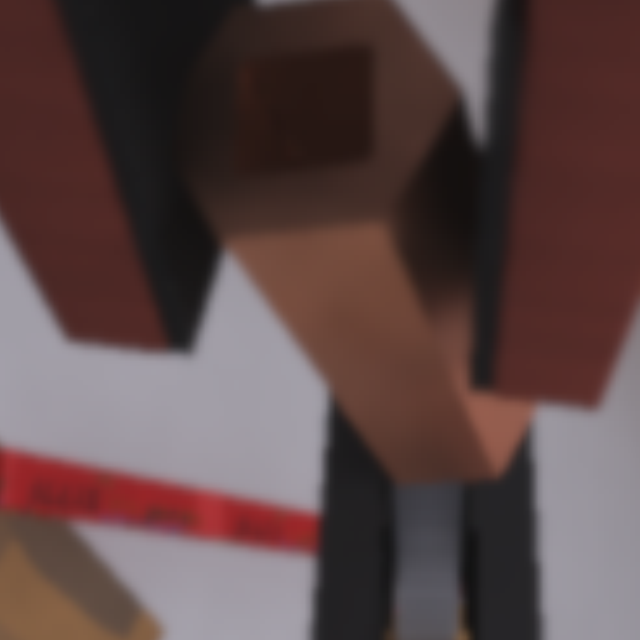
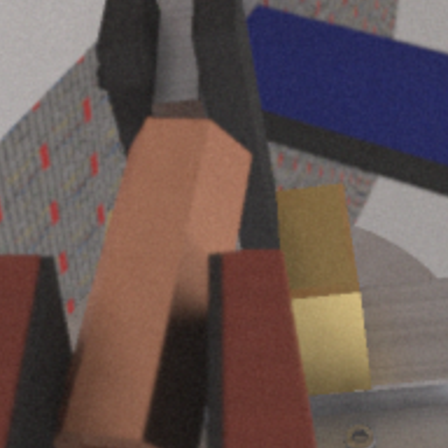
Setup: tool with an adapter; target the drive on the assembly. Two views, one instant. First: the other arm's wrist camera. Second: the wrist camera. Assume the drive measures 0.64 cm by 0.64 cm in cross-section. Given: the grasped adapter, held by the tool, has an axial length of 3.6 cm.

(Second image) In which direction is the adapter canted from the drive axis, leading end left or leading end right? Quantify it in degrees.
Right, 9°

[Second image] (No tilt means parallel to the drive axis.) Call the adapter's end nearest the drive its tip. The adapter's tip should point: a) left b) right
a

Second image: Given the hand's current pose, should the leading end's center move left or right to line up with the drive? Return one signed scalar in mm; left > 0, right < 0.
1.4

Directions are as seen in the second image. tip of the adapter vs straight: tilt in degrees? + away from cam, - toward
-13°

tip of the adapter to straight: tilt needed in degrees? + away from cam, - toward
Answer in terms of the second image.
+13°

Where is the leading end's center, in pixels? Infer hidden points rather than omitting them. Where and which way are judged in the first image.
(447,402)

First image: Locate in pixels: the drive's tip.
(429,441)

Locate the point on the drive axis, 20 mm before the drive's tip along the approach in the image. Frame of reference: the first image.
(431,283)

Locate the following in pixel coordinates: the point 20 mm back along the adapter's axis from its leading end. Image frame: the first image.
(387,277)

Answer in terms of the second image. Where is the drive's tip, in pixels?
(180,120)

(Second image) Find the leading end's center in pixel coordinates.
(190,150)

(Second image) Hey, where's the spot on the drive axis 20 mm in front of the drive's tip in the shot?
(175,241)

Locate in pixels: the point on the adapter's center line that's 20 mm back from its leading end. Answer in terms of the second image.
(155,302)

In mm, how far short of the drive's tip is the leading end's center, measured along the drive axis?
5.7 mm

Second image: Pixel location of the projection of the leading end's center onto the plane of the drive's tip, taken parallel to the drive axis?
(191,119)

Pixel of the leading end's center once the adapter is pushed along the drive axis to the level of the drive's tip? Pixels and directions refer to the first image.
(446,441)

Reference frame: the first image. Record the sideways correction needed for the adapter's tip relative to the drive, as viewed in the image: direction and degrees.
Left, 12°

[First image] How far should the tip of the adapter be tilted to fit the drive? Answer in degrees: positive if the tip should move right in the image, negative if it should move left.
-12°
